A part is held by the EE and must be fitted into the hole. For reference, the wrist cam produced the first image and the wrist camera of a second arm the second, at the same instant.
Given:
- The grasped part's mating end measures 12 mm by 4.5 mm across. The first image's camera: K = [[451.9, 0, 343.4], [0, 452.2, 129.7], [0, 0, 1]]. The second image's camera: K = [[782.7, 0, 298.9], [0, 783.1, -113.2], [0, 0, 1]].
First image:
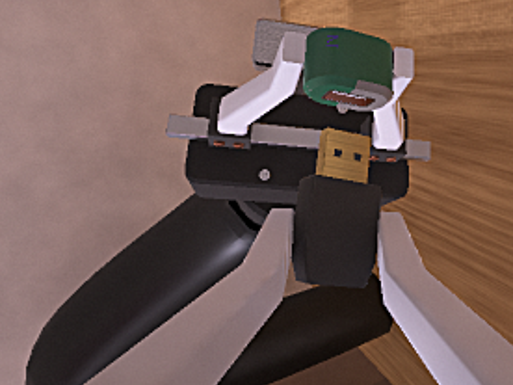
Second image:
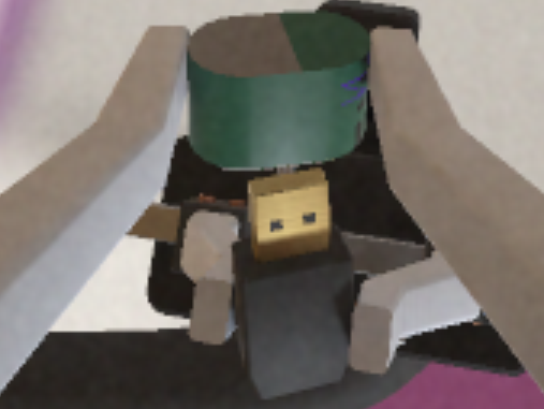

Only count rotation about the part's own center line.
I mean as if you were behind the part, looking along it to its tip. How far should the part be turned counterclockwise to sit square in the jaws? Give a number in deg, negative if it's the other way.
25
